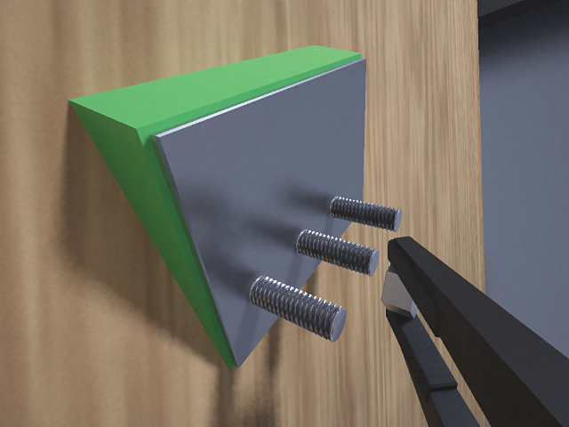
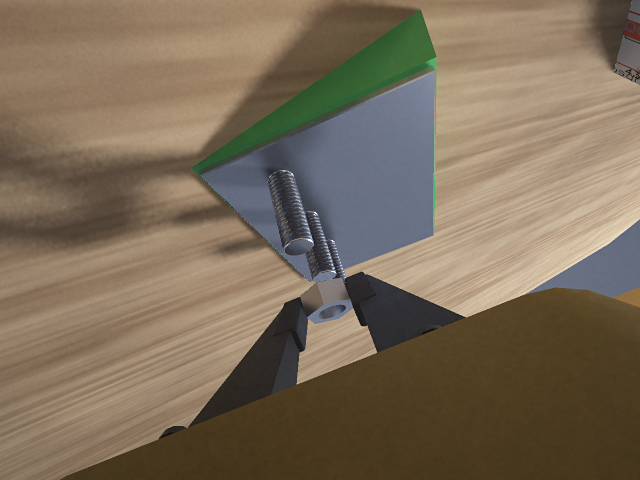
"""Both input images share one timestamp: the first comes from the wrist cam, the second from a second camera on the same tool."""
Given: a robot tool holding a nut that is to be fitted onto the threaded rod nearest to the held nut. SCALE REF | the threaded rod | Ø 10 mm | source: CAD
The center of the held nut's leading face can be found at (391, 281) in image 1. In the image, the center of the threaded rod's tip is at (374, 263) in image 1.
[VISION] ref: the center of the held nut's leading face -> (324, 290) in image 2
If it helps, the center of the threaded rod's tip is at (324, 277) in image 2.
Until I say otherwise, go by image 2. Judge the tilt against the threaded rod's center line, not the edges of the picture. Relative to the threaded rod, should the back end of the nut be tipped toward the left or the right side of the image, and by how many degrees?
Toward the left side, 3.2 degrees
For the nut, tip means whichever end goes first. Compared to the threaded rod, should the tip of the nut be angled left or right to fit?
Right.
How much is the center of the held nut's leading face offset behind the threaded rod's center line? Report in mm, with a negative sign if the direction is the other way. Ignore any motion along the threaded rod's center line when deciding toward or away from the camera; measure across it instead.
-5
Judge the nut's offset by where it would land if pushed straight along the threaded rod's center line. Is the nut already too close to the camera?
Yes
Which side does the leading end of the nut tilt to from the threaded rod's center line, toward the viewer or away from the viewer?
away
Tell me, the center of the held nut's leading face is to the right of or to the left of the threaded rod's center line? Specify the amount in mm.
1 mm left
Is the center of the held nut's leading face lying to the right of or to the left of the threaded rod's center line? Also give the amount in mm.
1 mm left
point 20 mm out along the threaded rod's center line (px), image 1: (439, 282)
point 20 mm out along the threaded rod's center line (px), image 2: (339, 327)
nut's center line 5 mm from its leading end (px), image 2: (328, 303)
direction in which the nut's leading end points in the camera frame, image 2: [-0.30, -0.79, 0.54]
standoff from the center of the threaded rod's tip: 7 mm
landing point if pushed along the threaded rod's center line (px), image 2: (319, 273)
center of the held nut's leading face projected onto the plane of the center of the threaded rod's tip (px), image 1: (369, 274)
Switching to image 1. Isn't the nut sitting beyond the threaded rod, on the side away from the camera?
No
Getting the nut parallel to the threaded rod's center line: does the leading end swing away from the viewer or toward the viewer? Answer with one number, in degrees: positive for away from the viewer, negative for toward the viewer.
-4.2
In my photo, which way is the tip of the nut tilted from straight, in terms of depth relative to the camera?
Away from the camera
